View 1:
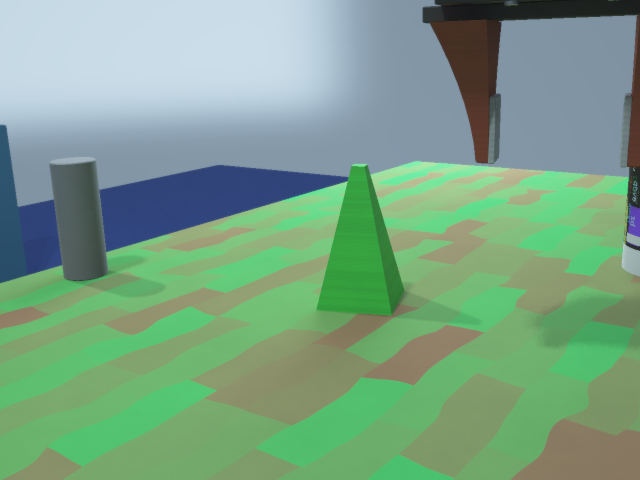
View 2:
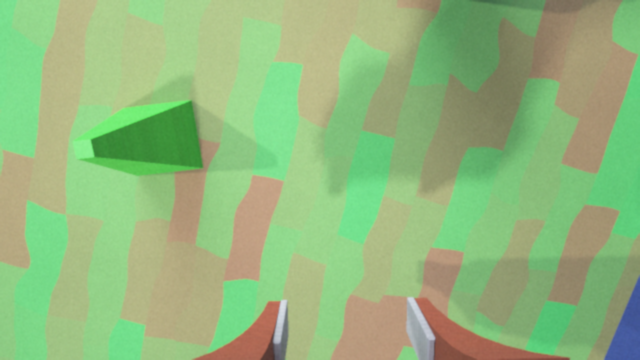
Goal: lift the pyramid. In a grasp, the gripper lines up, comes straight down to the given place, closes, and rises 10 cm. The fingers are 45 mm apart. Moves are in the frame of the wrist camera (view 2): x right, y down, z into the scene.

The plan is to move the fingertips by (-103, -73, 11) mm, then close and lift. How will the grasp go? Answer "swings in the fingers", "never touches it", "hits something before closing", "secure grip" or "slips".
secure grip
